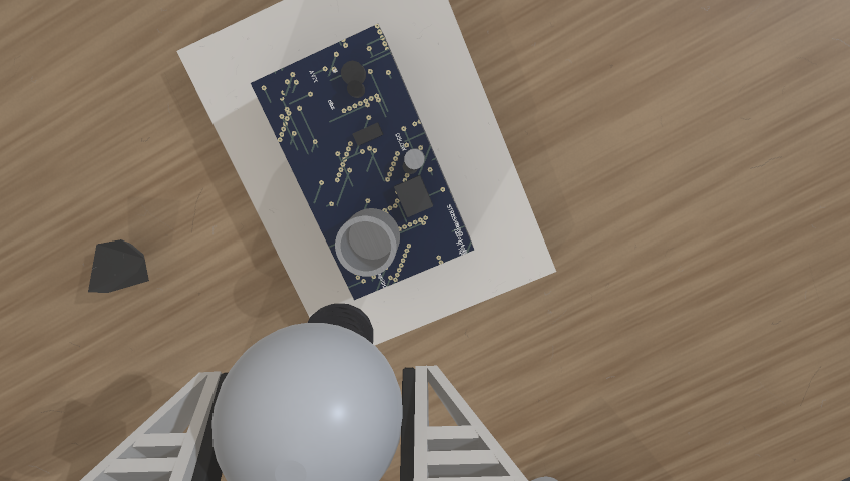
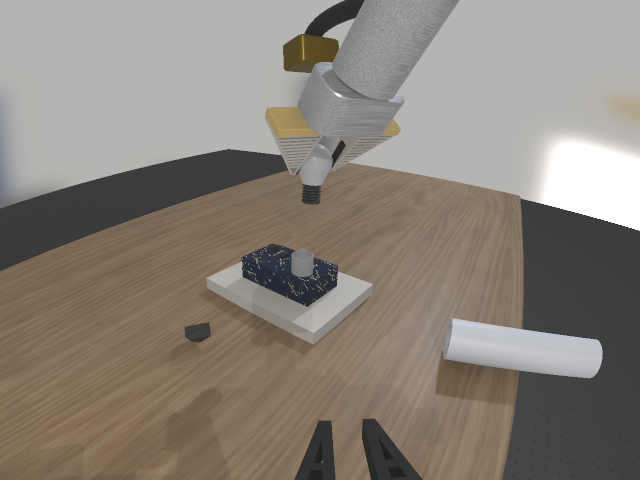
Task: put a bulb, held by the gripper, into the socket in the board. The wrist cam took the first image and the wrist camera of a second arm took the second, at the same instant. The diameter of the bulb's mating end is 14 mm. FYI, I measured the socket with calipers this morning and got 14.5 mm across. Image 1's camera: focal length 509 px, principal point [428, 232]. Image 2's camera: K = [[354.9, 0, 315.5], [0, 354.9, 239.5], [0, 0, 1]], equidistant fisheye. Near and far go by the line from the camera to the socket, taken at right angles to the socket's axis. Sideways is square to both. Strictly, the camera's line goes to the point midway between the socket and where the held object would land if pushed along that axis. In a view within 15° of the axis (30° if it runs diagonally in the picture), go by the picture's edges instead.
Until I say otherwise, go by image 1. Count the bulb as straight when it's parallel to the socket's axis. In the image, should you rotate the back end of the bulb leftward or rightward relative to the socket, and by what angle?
Leftward, 2°
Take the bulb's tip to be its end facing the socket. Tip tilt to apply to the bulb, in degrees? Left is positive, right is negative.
-2°
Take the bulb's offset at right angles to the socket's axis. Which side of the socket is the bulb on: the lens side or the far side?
the far side
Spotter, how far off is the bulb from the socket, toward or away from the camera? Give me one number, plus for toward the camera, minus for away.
-7 mm
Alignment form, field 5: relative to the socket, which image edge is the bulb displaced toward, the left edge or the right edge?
Right edge
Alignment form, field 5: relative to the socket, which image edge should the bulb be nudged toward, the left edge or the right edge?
Left edge
